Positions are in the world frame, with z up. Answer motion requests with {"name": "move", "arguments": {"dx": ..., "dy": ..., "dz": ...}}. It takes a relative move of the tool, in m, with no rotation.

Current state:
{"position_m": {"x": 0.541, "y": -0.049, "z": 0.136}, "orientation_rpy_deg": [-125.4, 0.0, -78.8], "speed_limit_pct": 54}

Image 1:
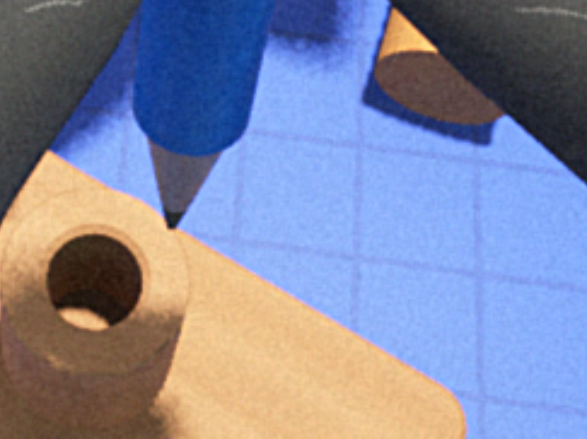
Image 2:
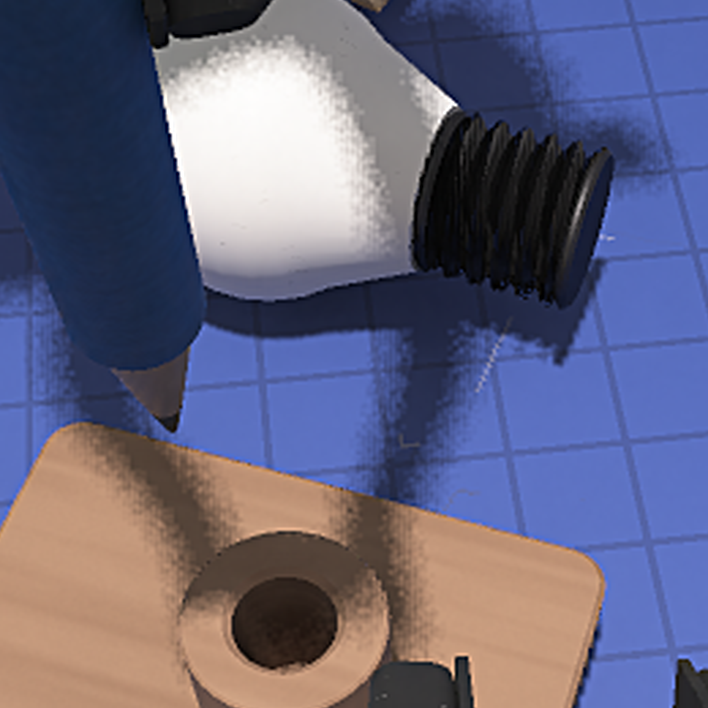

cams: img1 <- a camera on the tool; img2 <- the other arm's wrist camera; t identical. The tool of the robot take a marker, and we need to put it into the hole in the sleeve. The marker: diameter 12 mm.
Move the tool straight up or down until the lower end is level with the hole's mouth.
{"name": "move", "arguments": {"dx": 0.000, "dy": 0.000, "dz": -0.033}}

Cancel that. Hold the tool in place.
{"name": "move", "arguments": {"dx": 0.000, "dy": 0.000, "dz": 0.000}}
